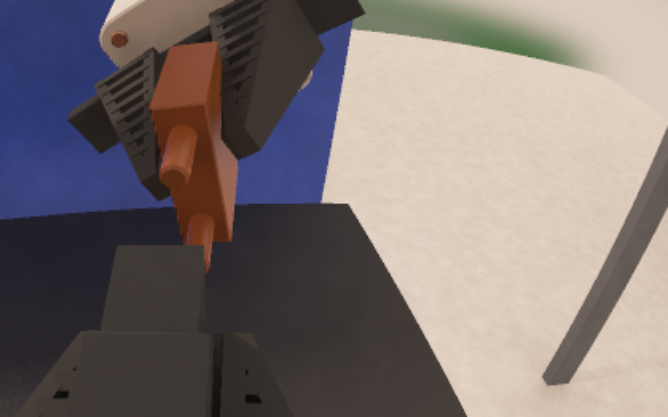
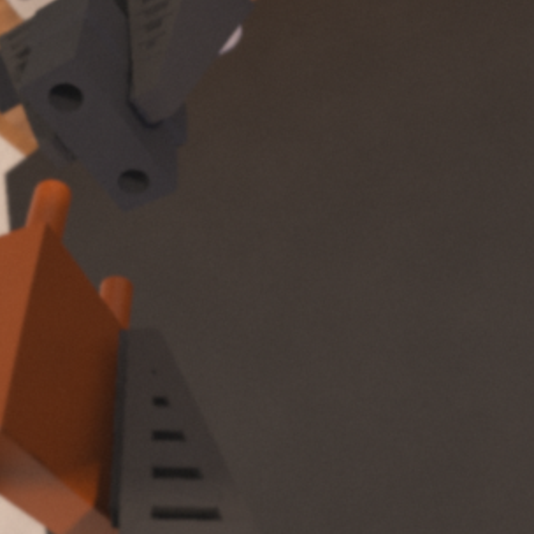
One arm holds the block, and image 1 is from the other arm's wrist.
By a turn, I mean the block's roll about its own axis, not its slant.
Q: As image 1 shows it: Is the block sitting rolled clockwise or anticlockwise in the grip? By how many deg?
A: Clockwise, 25 deg
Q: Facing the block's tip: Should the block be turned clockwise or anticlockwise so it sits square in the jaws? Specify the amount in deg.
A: Anticlockwise, 25 deg
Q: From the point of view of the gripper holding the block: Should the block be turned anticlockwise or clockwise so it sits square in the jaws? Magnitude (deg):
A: Clockwise, 25 deg
